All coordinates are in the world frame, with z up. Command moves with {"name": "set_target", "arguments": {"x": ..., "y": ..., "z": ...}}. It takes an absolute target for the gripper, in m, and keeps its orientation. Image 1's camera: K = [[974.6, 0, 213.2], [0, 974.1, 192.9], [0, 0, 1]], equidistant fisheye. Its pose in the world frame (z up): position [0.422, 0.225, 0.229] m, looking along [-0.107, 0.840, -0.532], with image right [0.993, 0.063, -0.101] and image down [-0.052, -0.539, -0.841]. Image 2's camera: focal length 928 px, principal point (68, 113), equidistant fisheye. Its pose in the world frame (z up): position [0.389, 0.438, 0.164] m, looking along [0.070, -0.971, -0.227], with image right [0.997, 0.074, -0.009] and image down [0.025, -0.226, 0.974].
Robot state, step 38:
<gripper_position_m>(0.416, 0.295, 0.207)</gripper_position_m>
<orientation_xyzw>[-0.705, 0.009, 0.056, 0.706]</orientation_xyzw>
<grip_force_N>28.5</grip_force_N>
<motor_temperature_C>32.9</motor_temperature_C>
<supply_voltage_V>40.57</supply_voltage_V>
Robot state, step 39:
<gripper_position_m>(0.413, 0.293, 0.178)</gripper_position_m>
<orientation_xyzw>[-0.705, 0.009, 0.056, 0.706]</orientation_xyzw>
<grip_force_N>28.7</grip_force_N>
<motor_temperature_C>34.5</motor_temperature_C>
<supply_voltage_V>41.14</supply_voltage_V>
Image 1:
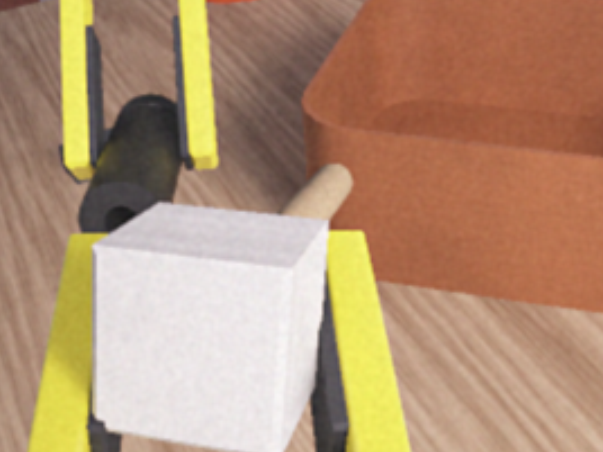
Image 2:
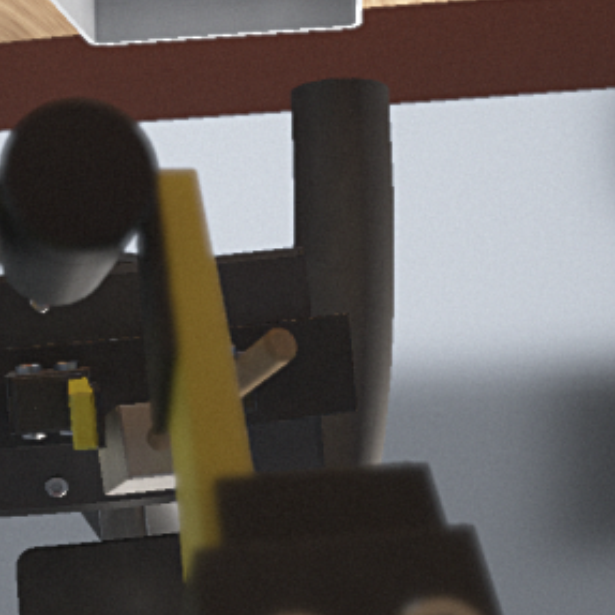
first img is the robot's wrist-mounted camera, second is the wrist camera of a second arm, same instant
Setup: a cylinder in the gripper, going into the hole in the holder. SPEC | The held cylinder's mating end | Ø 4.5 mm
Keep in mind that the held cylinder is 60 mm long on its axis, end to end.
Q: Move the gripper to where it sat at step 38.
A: {"name": "set_target", "arguments": {"x": 0.416, "y": 0.295, "z": 0.207}}

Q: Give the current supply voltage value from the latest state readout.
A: 41.14 V

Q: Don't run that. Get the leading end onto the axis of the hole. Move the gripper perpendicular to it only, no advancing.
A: {"name": "set_target", "arguments": {"x": 0.384, "y": 0.292, "z": 0.168}}
